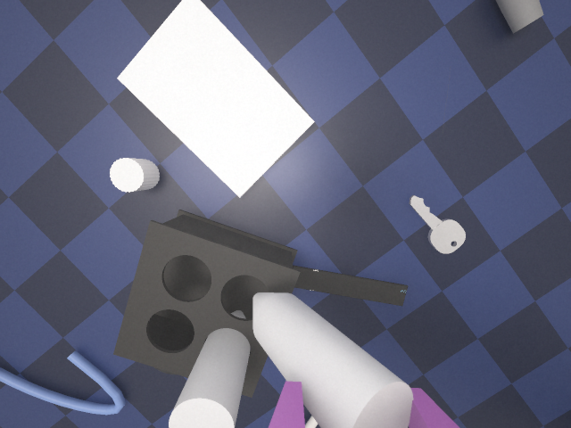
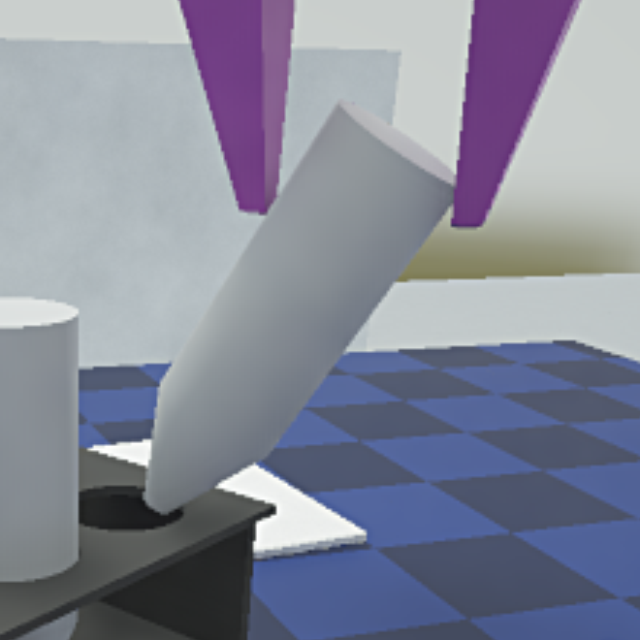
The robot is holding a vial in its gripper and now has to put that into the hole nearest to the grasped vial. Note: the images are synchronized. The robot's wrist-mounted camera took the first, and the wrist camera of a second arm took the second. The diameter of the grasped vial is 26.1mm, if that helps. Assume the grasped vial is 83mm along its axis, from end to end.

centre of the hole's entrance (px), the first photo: (245, 298)
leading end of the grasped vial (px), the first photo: (258, 298)
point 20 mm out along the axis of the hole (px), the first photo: (238, 318)
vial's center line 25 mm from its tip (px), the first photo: (280, 321)
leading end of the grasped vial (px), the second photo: (157, 503)
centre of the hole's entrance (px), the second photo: (123, 507)
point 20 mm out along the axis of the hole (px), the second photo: (125, 416)
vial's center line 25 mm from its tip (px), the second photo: (219, 411)
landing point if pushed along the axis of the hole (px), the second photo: (157, 510)
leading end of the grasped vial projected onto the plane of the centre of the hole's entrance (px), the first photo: (258, 296)

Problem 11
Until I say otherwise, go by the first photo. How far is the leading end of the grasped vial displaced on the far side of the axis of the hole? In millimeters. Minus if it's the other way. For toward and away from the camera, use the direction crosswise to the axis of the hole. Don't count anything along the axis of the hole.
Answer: -2.9

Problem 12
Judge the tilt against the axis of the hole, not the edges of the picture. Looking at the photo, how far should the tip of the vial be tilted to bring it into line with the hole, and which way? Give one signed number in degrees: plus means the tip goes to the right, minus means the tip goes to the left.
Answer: 29°

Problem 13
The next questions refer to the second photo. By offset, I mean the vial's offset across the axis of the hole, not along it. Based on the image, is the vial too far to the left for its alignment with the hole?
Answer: No

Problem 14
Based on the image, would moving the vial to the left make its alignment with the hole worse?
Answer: No
